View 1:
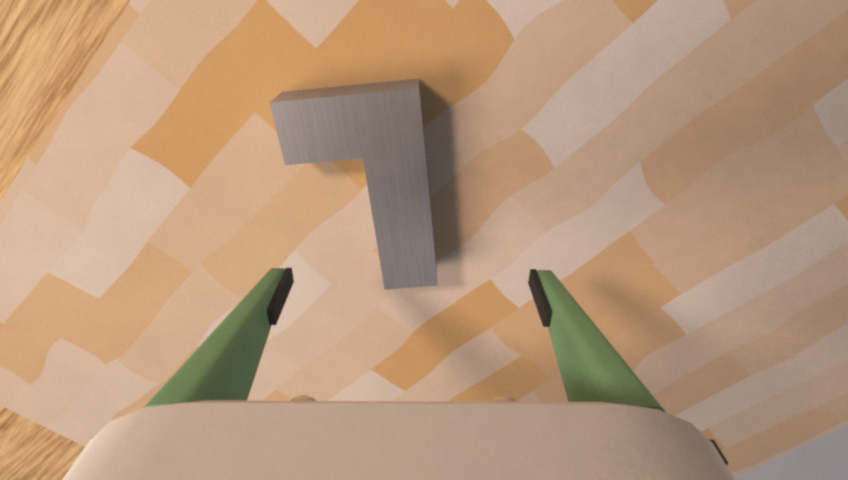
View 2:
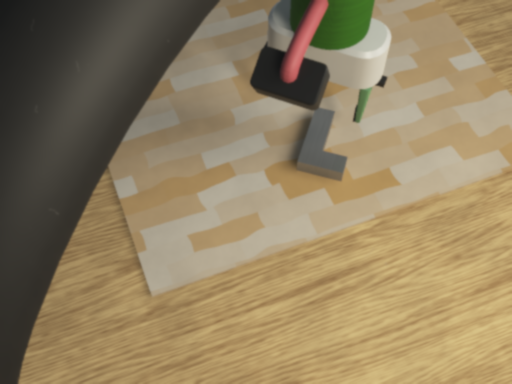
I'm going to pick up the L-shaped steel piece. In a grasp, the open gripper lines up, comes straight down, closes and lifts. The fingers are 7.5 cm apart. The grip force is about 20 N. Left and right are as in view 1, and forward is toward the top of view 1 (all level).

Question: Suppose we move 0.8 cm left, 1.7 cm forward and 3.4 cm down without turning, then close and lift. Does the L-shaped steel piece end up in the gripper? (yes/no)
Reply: yes

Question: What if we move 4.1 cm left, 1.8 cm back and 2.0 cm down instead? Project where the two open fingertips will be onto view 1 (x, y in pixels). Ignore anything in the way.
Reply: (201, 285) and (402, 286)
